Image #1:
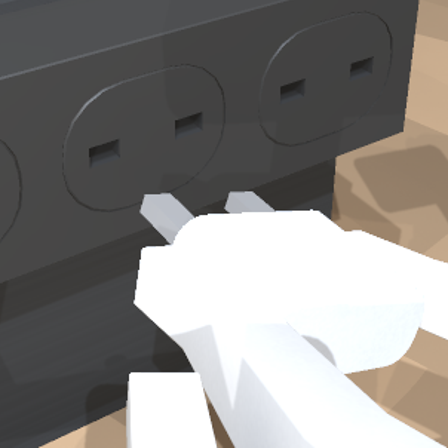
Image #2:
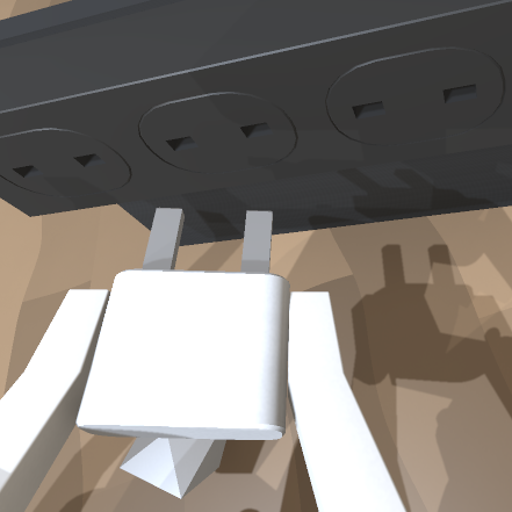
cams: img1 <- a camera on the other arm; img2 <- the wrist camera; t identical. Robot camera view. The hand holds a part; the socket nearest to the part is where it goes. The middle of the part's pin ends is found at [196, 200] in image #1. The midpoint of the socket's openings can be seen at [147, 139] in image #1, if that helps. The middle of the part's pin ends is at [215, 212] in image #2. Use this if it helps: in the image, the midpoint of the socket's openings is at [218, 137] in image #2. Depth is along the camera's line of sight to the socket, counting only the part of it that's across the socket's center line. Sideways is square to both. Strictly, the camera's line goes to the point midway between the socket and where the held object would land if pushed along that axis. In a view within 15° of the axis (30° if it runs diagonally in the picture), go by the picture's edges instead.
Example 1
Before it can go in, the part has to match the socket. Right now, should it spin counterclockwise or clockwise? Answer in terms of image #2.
counterclockwise
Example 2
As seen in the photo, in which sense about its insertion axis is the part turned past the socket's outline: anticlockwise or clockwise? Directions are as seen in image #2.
clockwise
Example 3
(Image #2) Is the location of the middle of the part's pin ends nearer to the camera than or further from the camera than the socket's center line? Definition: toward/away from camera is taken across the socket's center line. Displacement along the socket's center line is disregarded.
Further
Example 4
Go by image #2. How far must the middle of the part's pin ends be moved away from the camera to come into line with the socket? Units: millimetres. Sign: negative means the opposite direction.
-3.3
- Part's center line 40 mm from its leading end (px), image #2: [187, 400]
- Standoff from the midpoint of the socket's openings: 20.1 mm
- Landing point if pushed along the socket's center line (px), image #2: [225, 145]
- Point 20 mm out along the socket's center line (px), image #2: [207, 204]
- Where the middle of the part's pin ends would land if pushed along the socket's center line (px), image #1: [149, 153]
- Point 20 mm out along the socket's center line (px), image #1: [195, 184]
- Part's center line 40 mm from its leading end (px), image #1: [324, 319]
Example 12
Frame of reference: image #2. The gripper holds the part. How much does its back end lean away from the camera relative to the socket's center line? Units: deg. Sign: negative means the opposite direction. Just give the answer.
-1
